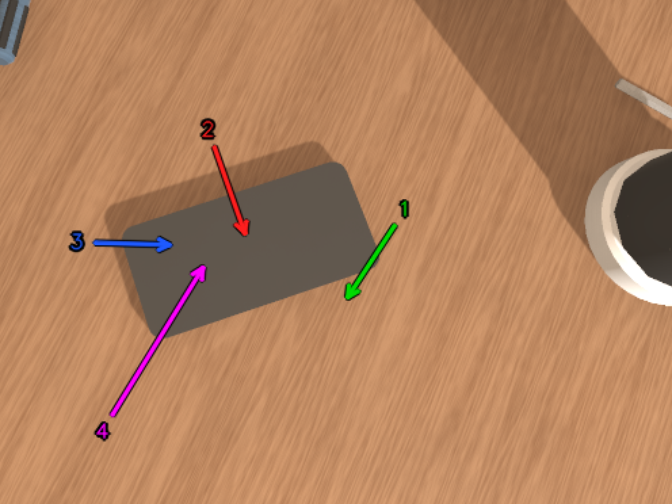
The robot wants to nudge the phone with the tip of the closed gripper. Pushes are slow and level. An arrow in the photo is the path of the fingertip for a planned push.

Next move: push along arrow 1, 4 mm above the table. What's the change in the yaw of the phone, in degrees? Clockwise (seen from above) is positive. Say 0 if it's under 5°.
21
